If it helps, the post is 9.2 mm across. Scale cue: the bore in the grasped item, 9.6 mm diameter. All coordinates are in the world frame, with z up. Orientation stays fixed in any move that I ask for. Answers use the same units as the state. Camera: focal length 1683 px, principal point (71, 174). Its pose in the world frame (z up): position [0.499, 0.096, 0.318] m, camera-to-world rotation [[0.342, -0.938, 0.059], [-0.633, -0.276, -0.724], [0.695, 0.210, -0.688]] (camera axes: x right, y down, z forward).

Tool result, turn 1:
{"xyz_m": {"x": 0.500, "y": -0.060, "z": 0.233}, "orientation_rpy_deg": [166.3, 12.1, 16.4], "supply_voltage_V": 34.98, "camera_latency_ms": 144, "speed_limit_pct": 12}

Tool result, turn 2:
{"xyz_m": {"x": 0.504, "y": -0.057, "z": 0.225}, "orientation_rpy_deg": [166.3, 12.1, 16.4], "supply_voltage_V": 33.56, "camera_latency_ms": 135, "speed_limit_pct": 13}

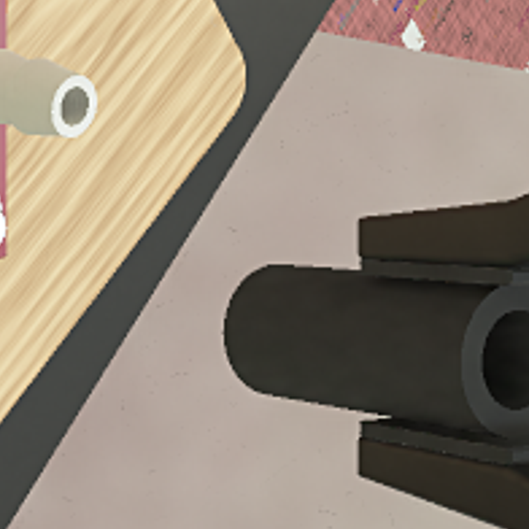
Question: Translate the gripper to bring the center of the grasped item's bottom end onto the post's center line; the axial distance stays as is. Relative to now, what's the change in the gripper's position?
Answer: {"x": 0.016, "y": 0.021, "z": 0.000}
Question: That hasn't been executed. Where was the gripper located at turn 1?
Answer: {"x": 0.500, "y": -0.060, "z": 0.233}
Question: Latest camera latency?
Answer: 135 ms
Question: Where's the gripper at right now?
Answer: {"x": 0.504, "y": -0.057, "z": 0.225}
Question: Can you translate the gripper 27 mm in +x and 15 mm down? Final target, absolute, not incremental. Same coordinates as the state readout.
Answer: {"x": 0.531, "y": -0.057, "z": 0.210}
